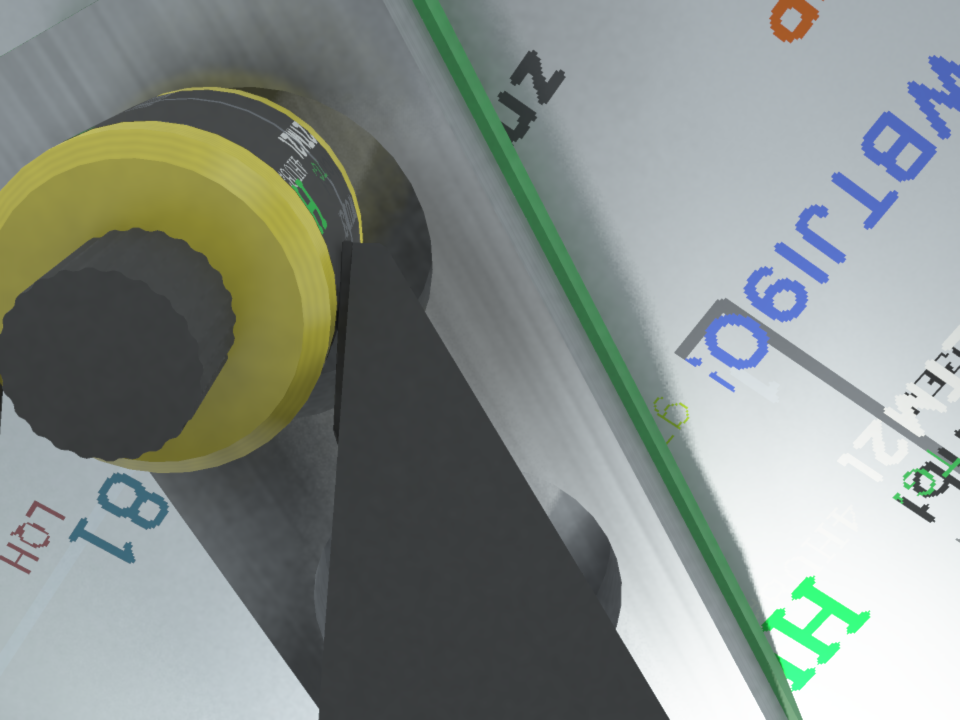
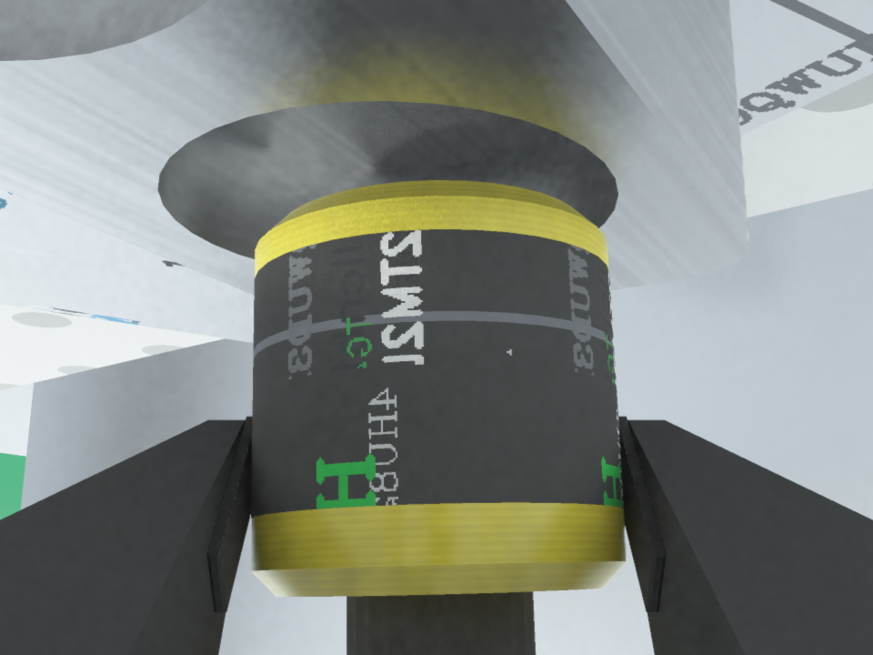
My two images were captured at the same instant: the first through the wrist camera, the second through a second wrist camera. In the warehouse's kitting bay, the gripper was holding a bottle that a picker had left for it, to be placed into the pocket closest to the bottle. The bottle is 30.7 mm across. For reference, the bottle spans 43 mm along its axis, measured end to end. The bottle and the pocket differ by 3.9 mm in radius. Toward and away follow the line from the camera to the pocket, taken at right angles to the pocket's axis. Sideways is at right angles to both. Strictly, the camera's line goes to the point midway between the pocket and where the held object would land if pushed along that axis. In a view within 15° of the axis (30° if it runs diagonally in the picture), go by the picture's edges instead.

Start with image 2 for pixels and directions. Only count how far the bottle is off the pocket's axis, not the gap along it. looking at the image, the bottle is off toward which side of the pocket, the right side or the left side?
the right side
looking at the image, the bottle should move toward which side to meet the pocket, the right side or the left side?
the left side
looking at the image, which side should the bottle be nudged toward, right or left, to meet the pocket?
left
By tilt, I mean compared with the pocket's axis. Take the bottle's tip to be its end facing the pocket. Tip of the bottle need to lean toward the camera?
No
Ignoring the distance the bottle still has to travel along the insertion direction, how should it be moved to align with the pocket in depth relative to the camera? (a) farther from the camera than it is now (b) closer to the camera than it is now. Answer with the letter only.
b
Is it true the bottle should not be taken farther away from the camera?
Yes
